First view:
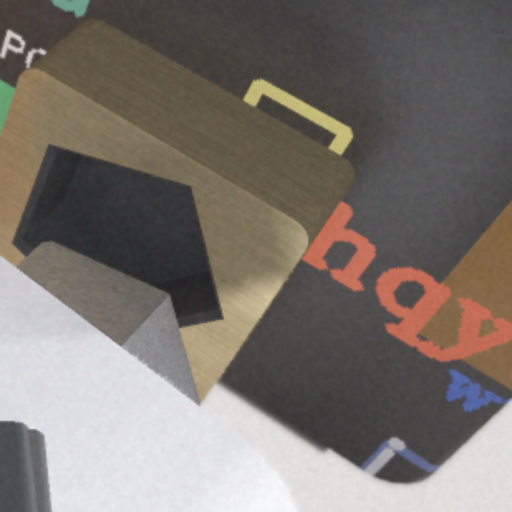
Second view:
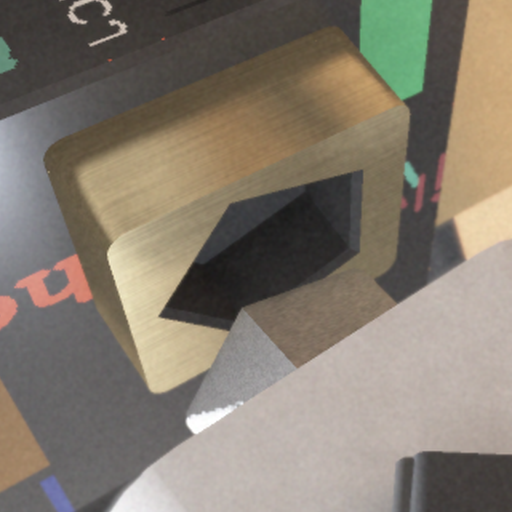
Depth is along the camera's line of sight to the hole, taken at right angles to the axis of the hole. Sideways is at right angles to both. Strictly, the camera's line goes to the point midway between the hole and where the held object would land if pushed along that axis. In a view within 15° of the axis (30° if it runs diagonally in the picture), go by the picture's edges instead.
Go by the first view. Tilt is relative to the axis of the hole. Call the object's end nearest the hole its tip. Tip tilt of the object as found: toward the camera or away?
As found, the tip is tilted 7° toward the camera.
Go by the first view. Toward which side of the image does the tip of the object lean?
Right
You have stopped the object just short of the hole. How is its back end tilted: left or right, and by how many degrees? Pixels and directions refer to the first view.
Left, 3°
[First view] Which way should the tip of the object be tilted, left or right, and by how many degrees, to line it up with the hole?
Left, 3 degrees
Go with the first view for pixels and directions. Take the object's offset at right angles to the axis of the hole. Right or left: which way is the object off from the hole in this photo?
It's off to the right.
